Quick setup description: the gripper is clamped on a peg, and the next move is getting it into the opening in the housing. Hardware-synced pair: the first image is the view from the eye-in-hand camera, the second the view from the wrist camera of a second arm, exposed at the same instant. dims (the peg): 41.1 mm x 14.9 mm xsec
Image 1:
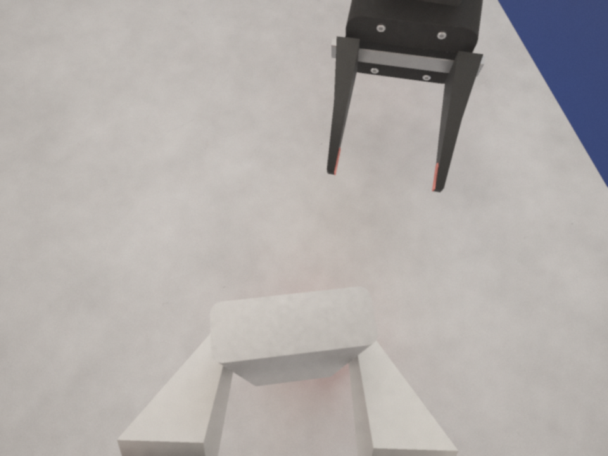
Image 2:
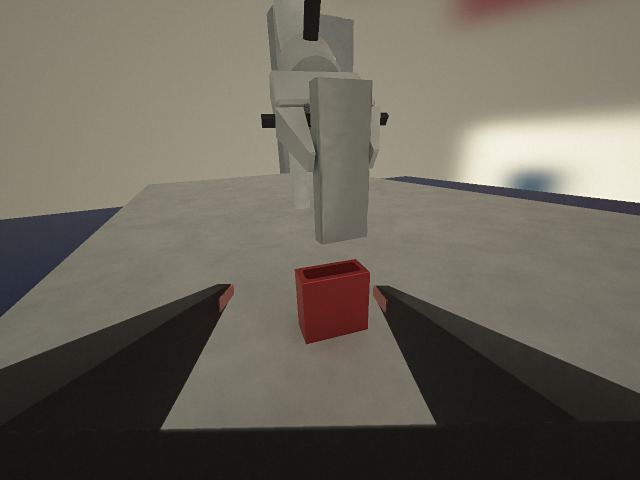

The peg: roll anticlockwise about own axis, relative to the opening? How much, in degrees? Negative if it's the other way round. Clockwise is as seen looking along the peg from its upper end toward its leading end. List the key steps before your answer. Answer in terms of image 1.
Across its leading end, its midline runs from (250, 370) to (332, 360)
Matched to the opening, that would run from (250, 367) to (333, 364)
So it's rolled about 5° anticlockwise
=> 5
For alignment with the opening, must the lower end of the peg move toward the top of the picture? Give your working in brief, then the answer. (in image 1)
Leading end at (292, 365), opening at (320, 325)
Gap along the axis ≈ 15.8 mm
Pushed straight in, it lands at (291, 368)
Its miss has a component of 42.9 px toward the bottom of the picture
Scale that way ≈ 1.89 px/mm
Offset = 42.9 / 1.89 = 22.7 mm
=> yes
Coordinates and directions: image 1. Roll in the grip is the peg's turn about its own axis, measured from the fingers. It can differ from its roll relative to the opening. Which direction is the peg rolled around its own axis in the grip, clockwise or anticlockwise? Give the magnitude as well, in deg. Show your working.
Across its leading end, its midline runs from (250, 370) to (332, 360)
Square in the fingers, that would run from (250, 364) to (333, 367)
So it's rolled about 9° anticlockwise
=> anticlockwise, 9 degrees
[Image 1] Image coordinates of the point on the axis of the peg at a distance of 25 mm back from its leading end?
(292, 360)
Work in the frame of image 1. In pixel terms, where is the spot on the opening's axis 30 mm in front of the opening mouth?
(325, 314)
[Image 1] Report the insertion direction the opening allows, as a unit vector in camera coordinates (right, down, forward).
[-0.03, 0.41, 0.91]
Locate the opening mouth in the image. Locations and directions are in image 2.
(331, 270)
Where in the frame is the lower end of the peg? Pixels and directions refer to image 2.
(341, 237)
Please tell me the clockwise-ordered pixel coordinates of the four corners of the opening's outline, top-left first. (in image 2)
(301, 270), (353, 261), (362, 270), (306, 279)
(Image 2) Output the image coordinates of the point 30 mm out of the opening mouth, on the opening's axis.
(330, 231)
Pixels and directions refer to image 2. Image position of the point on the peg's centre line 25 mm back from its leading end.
(341, 207)
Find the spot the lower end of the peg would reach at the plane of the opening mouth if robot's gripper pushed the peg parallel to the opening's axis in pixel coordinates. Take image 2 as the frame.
(341, 255)
